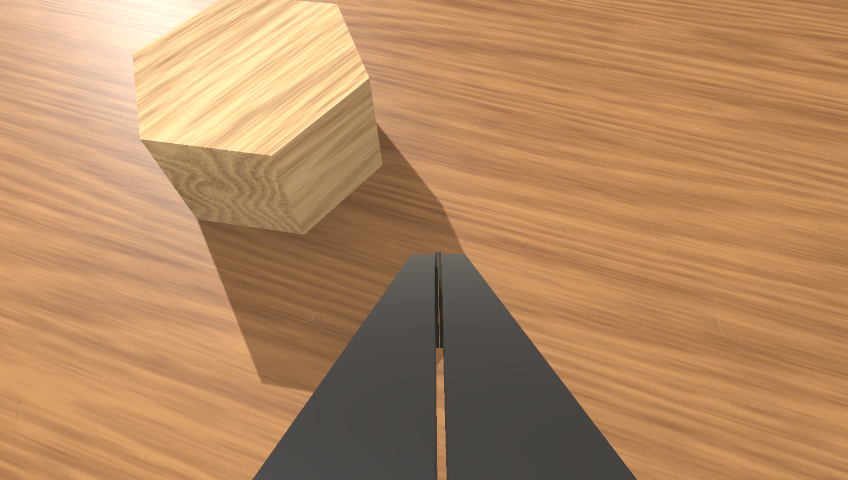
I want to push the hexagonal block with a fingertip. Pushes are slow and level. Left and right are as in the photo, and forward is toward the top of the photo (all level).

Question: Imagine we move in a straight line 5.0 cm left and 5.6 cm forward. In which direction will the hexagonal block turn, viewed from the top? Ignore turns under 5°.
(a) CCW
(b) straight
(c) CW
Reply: b
